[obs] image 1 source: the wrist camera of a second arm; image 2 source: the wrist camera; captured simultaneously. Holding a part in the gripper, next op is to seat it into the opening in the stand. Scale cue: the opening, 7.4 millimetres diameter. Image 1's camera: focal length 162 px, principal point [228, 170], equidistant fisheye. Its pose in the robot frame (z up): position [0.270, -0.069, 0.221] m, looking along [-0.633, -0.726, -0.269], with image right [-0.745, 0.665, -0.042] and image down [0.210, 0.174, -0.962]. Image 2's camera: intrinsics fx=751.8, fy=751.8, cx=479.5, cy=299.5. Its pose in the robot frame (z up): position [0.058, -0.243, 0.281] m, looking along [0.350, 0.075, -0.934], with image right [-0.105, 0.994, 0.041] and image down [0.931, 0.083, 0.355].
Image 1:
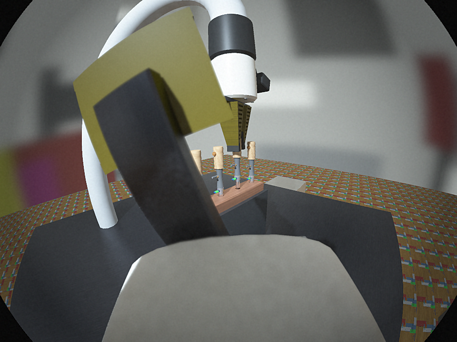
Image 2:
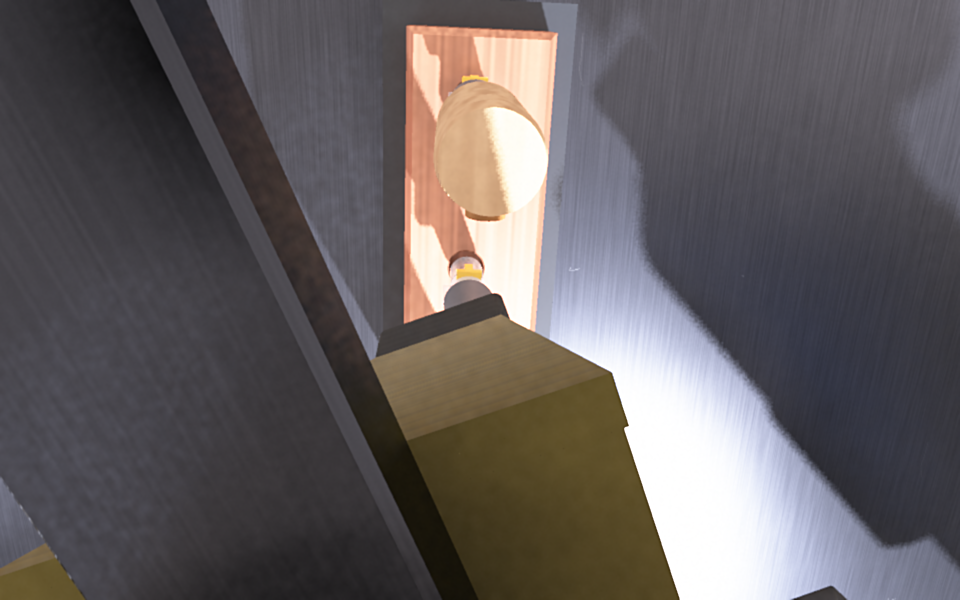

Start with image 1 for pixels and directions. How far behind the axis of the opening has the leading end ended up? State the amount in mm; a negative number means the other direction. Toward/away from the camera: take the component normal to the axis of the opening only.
0.1

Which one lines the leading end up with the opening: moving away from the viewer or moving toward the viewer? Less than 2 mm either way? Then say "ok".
ok
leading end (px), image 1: [237, 188]
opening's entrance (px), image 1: [237, 188]
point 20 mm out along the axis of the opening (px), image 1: [237, 175]
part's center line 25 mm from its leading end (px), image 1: [237, 172]
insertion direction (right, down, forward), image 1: [0.04, 0.96, 0.27]
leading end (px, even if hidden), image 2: [465, 267]
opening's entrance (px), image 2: [466, 268]
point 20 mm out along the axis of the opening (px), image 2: [468, 301]
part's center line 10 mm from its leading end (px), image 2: [467, 283]
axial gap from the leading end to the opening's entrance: 0.2 mm
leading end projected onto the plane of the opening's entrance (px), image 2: [465, 267]
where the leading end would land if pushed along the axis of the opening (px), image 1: [237, 188]
